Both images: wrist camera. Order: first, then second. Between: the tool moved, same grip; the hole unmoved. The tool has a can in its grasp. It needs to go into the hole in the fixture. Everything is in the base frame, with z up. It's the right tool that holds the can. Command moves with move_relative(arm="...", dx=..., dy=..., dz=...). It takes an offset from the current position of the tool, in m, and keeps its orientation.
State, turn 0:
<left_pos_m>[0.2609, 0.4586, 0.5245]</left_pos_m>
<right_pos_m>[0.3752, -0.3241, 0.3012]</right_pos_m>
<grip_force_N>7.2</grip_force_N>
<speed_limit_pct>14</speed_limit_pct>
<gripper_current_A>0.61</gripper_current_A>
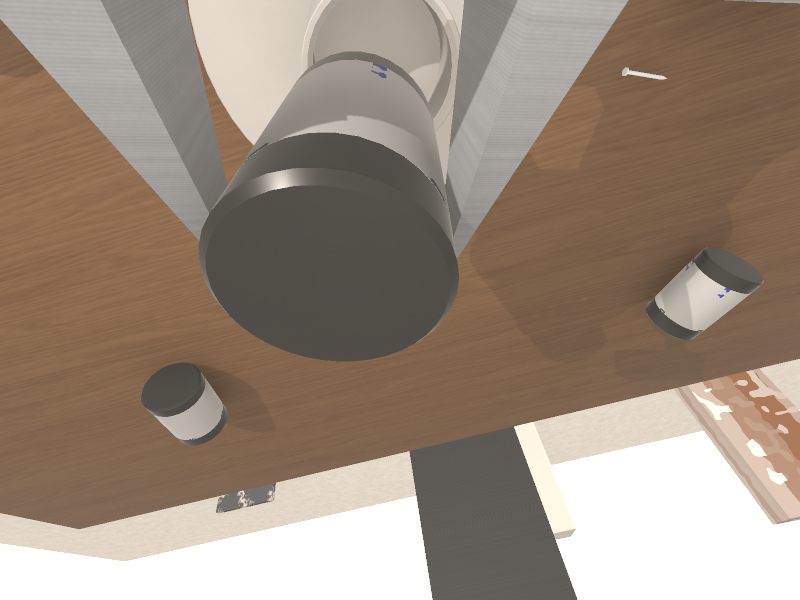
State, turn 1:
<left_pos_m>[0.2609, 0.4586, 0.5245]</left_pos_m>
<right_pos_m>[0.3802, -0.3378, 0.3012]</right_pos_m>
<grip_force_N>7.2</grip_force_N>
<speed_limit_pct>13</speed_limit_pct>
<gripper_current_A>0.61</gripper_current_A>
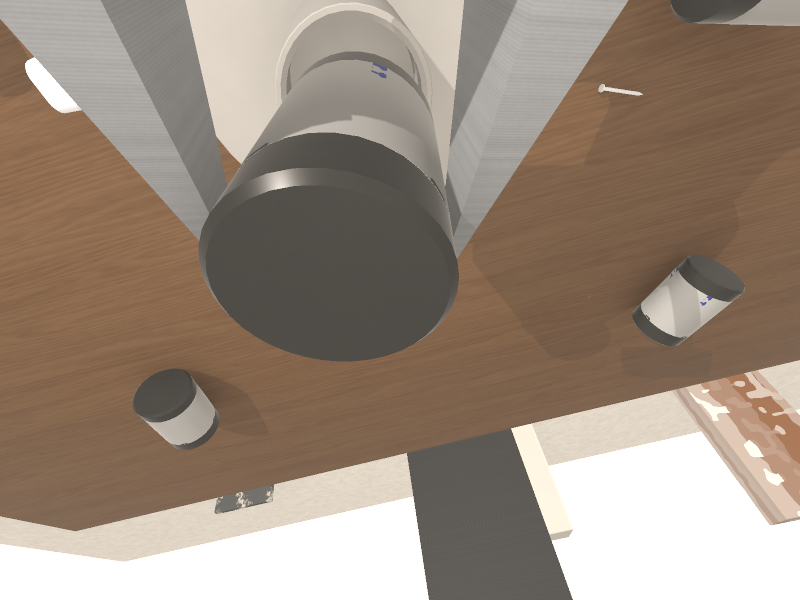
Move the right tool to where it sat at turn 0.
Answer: move_relative(arm="right", dx=-0.0050, dy=0.0137, dz=0.0000)
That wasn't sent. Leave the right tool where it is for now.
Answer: move_relative(arm="right", dx=0.0000, dy=0.0000, dz=0.0000)
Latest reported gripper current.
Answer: 0.61 A
